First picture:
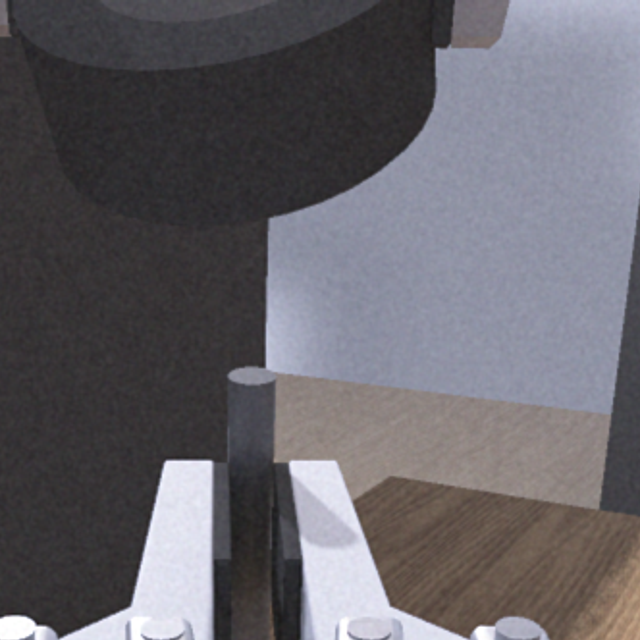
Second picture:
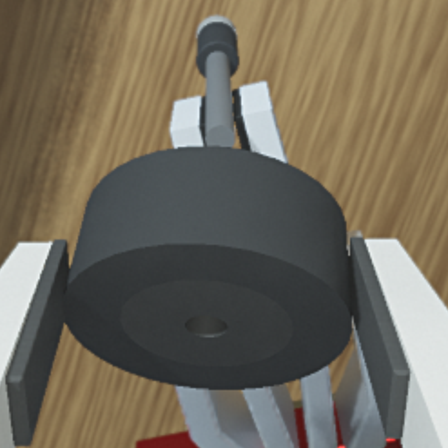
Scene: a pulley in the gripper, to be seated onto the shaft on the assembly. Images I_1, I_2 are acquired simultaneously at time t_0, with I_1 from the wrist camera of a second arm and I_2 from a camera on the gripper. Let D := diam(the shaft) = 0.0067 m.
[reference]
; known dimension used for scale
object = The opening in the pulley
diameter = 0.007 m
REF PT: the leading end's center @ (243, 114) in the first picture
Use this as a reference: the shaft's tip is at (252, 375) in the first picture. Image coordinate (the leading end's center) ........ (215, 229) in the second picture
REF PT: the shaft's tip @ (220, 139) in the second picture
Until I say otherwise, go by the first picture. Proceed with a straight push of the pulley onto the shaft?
No. Tilt the pulley's back end 9° right and 21° farther from the camera, pivoting on its leading end. Shift the pulley 1.6 mm right and 1.3 mm farther from the camera. Then guide it straight on.
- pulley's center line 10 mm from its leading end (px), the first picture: (229, 35)
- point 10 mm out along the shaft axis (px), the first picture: (253, 305)
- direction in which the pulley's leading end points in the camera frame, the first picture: [0.17, 0.62, 0.76]
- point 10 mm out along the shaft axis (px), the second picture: (221, 159)
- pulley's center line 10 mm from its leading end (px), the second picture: (211, 277)
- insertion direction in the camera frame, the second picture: [-0.04, -0.36, 0.93]
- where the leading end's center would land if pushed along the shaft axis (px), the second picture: (214, 145)
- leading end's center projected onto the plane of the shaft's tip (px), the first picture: (240, 379)
